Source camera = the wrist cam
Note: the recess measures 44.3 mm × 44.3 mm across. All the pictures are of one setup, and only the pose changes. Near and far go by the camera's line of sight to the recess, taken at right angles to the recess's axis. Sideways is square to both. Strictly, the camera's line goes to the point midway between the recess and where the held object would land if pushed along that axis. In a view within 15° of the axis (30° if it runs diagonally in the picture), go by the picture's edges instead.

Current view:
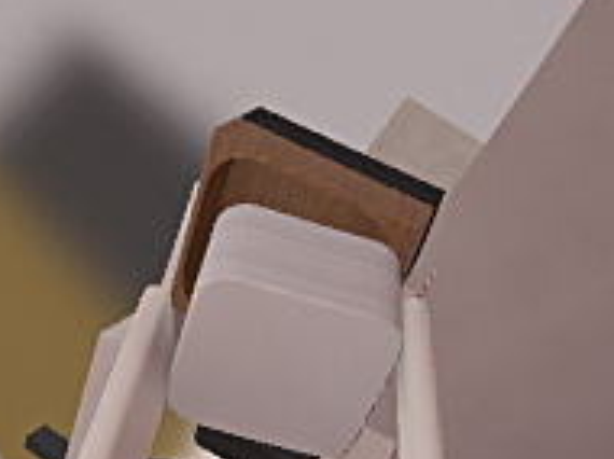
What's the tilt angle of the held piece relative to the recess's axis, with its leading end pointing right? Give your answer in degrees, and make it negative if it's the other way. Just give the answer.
-20.2

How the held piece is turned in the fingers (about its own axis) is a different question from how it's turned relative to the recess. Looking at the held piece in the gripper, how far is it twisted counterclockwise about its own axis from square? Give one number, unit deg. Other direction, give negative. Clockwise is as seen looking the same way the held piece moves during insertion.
-17.1

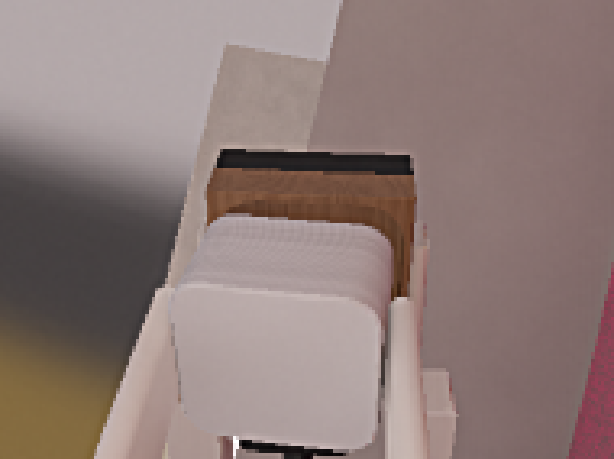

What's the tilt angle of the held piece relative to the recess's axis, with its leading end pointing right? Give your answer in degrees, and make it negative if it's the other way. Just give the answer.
6.1

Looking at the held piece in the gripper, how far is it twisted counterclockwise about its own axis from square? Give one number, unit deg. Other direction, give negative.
1.0

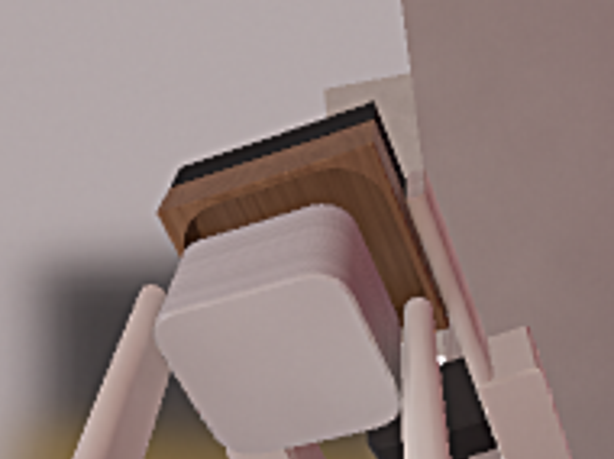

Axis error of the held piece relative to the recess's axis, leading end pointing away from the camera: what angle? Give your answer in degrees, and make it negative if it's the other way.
-0.2

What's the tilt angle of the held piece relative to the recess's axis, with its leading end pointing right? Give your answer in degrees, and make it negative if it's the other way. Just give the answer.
-0.2

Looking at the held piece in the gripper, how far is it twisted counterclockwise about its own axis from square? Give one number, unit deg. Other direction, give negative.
22.7

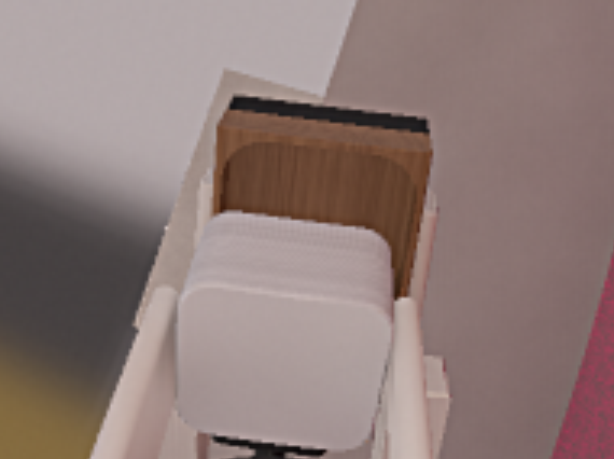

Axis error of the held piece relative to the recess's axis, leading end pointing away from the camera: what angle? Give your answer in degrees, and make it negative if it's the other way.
-3.1

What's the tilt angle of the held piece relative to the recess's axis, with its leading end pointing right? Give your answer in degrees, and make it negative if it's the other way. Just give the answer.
-1.9

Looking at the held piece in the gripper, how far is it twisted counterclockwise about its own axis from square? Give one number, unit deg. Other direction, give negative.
-5.9

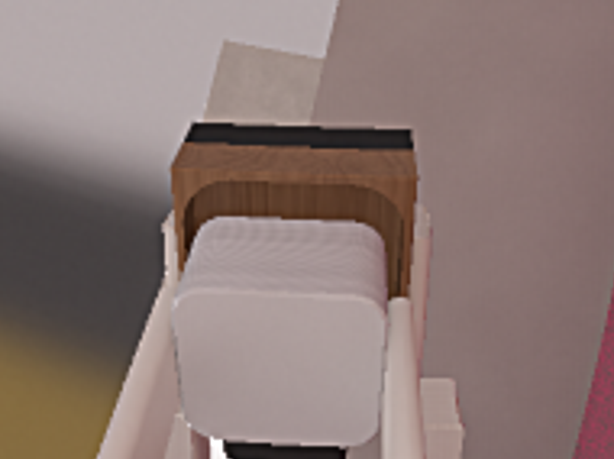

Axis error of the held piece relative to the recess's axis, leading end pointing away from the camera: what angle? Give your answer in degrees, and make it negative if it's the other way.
0.0

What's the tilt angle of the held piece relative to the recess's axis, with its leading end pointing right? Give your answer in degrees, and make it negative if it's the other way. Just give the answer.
0.0

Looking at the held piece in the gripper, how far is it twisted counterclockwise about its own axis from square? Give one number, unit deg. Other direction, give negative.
0.0
